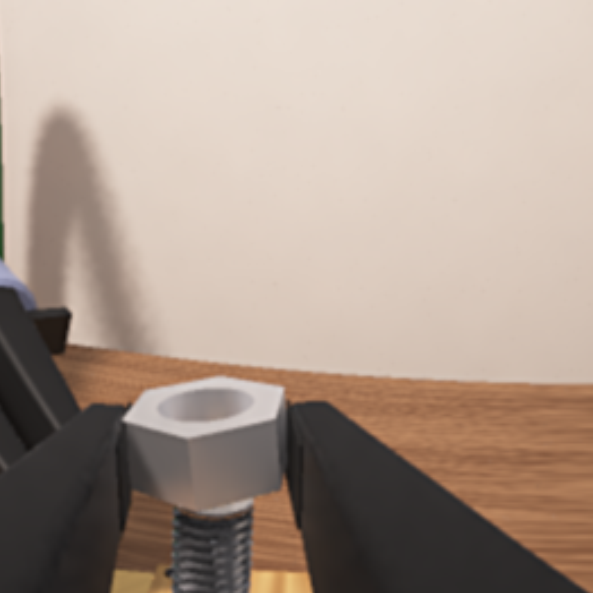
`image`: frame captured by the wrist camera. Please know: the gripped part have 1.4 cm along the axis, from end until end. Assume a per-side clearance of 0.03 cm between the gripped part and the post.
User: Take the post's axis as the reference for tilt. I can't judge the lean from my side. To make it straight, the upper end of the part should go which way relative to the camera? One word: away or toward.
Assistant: away
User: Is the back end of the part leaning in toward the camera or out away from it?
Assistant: toward
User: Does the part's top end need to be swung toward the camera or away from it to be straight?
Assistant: The top end needs to be swung away from the camera.
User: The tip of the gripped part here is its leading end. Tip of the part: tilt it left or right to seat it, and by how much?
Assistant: Left by 6.5°
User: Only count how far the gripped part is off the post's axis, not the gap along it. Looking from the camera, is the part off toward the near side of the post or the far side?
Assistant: Near side
